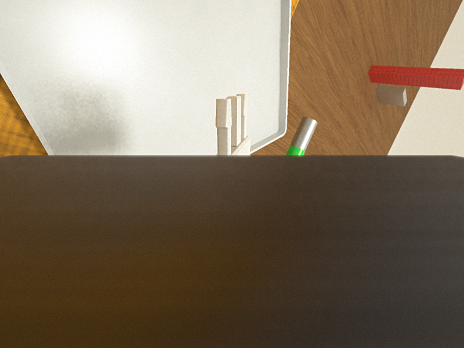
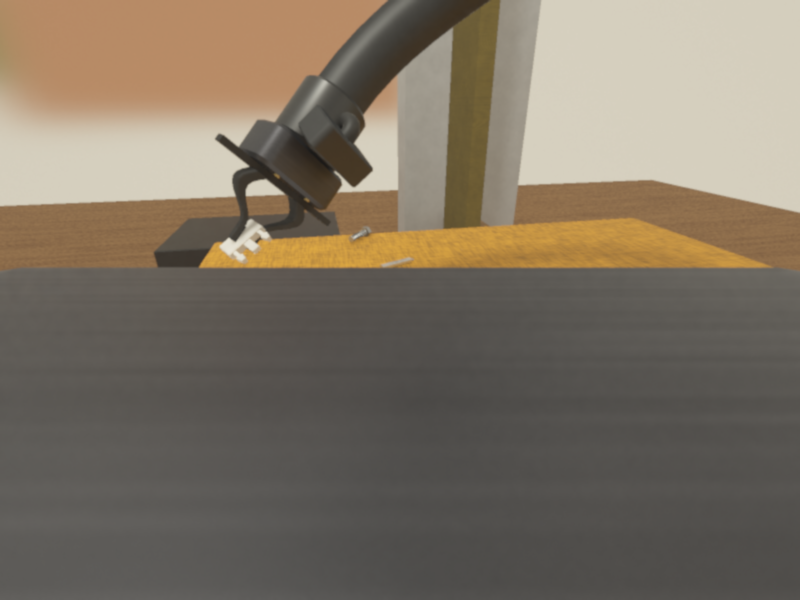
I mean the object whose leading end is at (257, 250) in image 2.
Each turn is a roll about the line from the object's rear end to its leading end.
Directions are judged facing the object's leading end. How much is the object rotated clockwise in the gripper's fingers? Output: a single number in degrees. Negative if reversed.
15
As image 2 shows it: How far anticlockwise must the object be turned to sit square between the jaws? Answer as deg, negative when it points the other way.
15
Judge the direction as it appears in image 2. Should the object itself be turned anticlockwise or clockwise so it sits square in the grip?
Anticlockwise
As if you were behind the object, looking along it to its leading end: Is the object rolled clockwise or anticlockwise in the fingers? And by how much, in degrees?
15° anticlockwise
